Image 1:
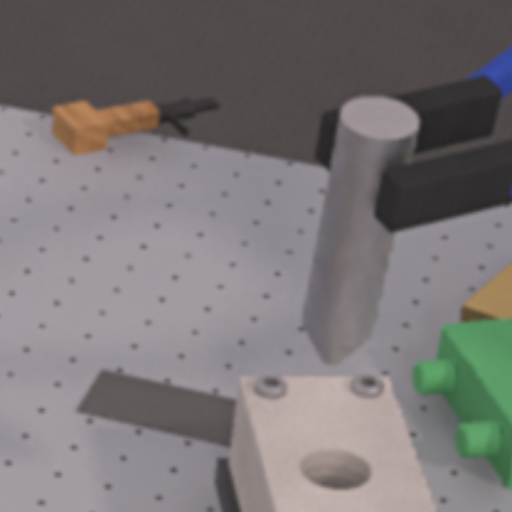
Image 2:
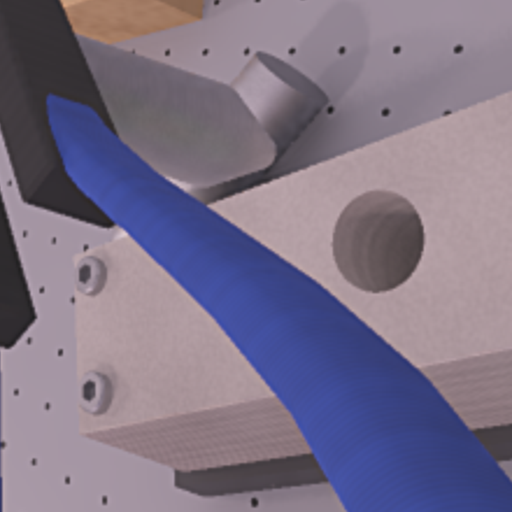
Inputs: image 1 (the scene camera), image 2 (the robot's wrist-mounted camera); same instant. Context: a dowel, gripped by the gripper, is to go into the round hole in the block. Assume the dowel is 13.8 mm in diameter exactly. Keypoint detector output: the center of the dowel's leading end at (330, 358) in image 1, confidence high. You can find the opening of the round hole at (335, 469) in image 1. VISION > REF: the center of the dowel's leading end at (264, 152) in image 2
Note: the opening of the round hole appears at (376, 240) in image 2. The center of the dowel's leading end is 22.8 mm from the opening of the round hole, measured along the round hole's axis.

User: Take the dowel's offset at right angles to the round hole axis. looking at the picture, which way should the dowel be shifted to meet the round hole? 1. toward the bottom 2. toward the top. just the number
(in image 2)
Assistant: 1

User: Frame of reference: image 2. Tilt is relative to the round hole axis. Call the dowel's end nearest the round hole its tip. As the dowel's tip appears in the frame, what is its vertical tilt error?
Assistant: Tip tilted up

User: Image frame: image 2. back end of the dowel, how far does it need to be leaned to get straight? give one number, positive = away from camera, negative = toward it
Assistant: -4°

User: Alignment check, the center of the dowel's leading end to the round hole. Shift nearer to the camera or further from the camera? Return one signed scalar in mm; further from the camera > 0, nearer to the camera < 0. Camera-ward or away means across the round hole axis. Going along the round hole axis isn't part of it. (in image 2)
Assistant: 1.6

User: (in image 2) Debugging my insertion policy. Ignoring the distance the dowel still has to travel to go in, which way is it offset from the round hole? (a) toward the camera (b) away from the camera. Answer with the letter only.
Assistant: a

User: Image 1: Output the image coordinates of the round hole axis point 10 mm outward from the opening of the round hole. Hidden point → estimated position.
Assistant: (341, 426)

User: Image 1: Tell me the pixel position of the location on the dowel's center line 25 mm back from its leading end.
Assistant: (352, 251)

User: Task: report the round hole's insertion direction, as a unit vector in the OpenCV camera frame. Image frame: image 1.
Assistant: [-0.02, 0.79, 0.61]

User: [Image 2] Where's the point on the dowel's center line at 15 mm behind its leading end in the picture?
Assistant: (163, 119)

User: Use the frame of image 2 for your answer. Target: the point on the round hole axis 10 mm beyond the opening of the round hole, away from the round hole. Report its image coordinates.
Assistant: (318, 216)

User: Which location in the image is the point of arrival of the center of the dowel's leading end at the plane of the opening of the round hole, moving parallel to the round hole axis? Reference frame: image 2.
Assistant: (399, 210)

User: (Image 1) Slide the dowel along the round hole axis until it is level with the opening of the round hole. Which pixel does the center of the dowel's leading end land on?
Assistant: (316, 457)

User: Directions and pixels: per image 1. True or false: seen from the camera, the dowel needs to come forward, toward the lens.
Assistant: True
